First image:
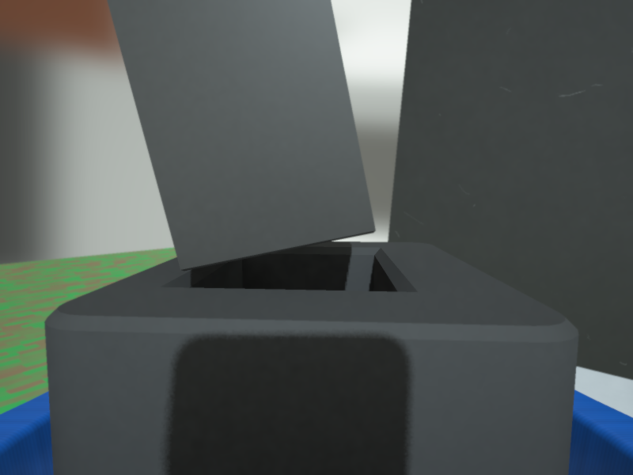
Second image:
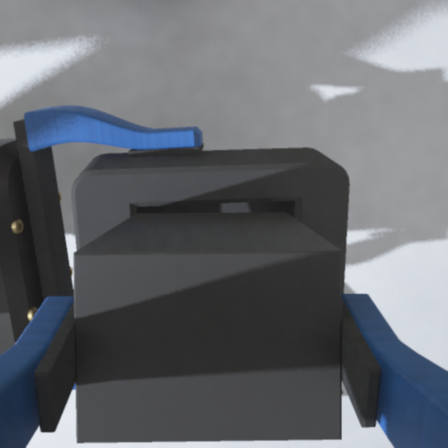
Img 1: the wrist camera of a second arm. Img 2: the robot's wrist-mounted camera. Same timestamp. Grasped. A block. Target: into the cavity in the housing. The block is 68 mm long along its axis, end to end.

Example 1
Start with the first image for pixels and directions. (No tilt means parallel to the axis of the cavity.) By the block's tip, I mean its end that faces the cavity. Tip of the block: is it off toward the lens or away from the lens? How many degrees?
Away from the lens, 3°
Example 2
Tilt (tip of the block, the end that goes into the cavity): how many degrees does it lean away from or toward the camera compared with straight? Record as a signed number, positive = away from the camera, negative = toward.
3°
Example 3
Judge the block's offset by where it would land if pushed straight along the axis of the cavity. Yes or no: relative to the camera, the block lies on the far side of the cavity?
No
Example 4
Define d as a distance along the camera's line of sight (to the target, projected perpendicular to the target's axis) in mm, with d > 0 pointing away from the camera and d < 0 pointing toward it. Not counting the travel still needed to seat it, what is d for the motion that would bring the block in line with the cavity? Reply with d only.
2.6
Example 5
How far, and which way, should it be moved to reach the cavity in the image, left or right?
2.0 mm right
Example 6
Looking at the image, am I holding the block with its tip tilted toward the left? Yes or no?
No
